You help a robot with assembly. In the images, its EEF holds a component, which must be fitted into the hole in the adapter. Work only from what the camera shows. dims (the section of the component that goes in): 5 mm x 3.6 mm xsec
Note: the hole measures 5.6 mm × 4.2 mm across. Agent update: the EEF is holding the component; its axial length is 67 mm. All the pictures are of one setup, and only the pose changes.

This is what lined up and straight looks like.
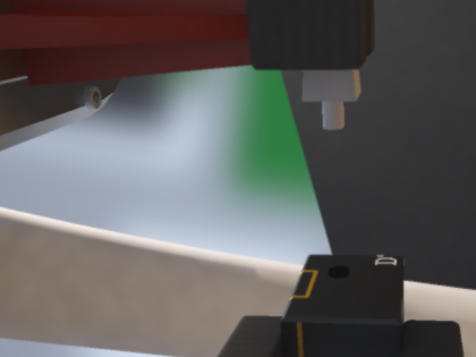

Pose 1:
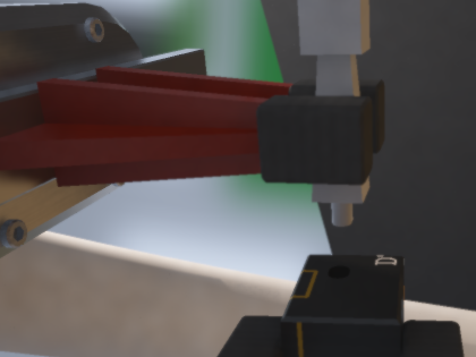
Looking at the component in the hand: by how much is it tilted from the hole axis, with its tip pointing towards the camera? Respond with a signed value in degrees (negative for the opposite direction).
0
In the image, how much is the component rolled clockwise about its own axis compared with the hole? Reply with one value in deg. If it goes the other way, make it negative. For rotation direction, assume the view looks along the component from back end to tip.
3
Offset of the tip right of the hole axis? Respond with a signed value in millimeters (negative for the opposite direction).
1.0
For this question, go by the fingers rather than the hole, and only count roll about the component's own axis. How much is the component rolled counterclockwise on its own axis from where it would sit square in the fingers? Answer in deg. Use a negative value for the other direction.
0
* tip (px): (342, 221)
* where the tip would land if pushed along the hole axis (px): (344, 275)

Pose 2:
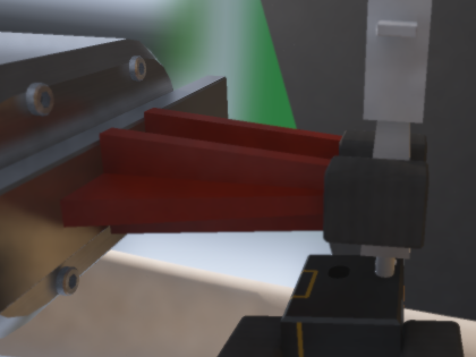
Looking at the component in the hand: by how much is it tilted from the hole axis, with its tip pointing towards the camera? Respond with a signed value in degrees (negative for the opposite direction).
-1
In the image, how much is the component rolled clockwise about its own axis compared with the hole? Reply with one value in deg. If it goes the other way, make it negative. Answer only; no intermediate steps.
0
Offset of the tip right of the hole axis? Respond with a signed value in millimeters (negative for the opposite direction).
9.0
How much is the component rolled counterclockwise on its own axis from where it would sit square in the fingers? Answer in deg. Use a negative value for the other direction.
0
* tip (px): (384, 271)
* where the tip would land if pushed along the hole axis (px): (384, 272)
